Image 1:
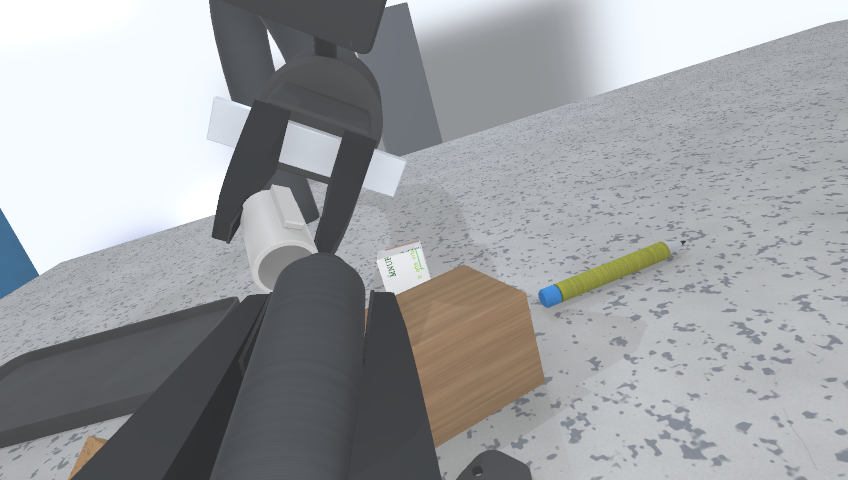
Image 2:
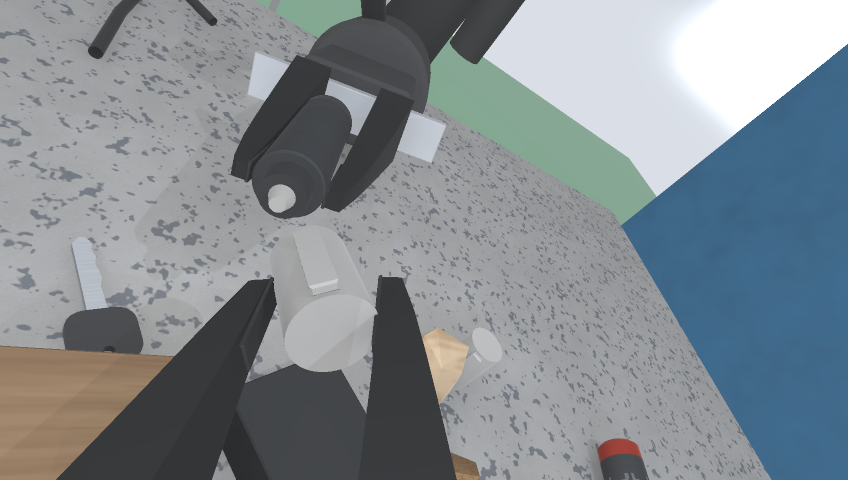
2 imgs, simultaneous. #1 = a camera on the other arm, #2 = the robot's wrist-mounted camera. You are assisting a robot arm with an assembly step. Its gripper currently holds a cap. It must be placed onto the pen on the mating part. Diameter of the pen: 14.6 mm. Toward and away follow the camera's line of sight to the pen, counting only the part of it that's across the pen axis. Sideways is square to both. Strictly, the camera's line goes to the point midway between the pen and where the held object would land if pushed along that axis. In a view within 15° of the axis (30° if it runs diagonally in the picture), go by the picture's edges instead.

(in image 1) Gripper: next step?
Tilt the cap's back end 20° right, pivoting on its leading end. Move the cap 9.3 mm right and 10.0 mm toward the camera. Then push it straight on.
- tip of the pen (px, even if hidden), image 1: (325, 264)
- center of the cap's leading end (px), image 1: (288, 269)
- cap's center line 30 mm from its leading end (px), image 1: (270, 216)
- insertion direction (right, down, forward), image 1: [0.10, 0.46, -0.88]
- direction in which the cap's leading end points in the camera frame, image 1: [0.41, 0.53, -0.74]
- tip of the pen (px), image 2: (277, 205)
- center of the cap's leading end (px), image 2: (309, 258)
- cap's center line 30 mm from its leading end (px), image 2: (333, 332)
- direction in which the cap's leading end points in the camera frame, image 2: [-0.36, -0.46, 0.81]
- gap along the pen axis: 9.9 mm
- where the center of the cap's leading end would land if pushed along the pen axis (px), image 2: (316, 239)
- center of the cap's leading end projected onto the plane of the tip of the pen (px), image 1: (282, 289)
